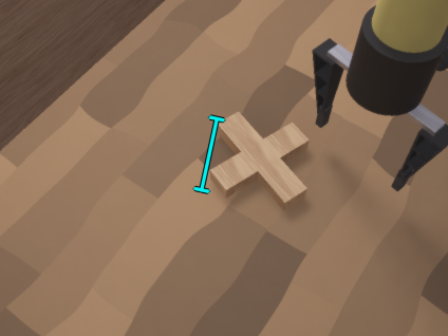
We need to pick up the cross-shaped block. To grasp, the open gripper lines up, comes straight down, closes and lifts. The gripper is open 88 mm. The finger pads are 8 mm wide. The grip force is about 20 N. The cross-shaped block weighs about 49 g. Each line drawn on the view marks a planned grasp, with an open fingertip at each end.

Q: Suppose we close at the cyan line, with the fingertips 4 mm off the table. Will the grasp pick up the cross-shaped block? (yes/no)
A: no
